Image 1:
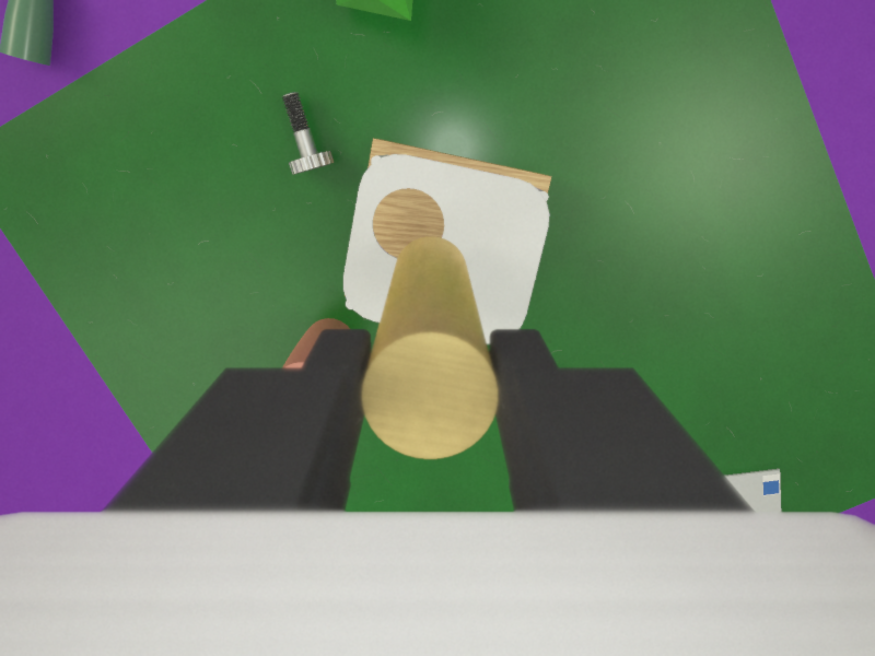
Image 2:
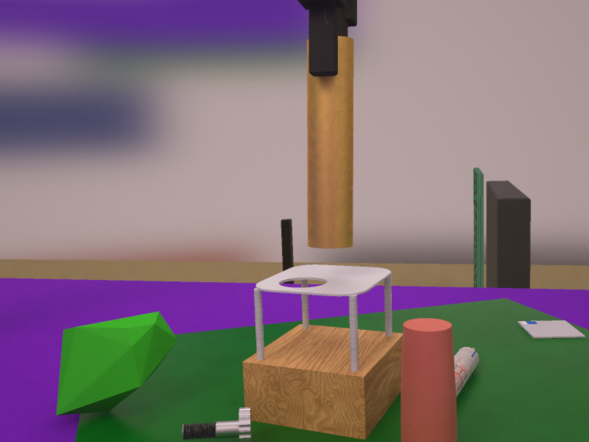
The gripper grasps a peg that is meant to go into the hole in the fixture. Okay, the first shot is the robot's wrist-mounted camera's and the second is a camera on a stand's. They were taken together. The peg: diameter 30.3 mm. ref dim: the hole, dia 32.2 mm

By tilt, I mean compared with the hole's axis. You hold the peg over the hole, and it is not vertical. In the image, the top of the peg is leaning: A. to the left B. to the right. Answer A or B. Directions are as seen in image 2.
B
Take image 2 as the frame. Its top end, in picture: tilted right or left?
right
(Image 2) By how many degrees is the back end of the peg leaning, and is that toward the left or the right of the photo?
2°, toward the right.
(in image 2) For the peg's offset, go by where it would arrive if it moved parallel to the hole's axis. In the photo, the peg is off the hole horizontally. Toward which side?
The right side
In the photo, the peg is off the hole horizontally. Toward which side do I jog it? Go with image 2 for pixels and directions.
The left side
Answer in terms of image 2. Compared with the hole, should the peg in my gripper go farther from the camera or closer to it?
It should go closer to the camera.
